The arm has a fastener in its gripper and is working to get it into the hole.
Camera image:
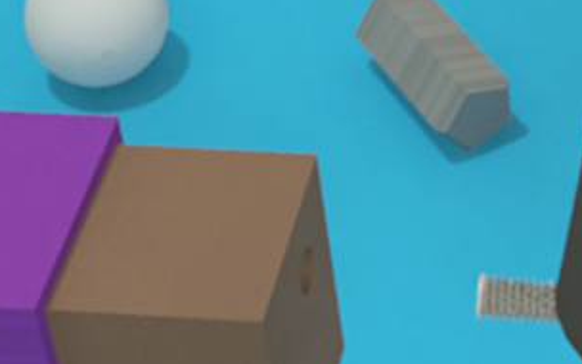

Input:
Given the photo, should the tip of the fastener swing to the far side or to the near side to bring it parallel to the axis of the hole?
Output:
Far side
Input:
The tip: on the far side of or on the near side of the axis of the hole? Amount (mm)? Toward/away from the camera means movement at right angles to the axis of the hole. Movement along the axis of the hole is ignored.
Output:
Near side, 4 mm
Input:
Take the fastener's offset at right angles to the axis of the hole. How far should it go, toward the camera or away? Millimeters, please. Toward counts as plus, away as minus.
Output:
-4 mm
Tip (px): (479, 295)
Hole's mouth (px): (306, 270)
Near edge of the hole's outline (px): (301, 269)
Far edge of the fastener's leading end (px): (480, 295)
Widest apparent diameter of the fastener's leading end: 46 px
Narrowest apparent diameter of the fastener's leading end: 3 px
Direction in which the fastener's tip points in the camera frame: [-1.00, -0.09, 0.01]
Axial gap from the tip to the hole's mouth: 24 mm
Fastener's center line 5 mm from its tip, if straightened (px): (517, 298)
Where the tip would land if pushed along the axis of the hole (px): (299, 285)
